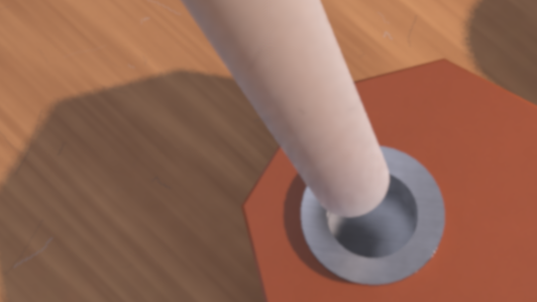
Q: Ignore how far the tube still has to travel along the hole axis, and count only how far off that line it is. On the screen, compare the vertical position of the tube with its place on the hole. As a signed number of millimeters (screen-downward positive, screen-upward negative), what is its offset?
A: -4 mm
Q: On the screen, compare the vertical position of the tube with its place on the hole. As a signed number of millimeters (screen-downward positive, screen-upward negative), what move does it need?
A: +4 mm
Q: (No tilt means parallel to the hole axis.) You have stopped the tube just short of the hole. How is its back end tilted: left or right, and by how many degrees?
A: Left, 8.3°
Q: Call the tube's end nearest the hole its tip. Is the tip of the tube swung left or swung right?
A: It's swung right.
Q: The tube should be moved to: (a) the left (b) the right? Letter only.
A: b
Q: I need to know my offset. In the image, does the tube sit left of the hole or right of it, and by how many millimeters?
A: Left of it, 5 mm
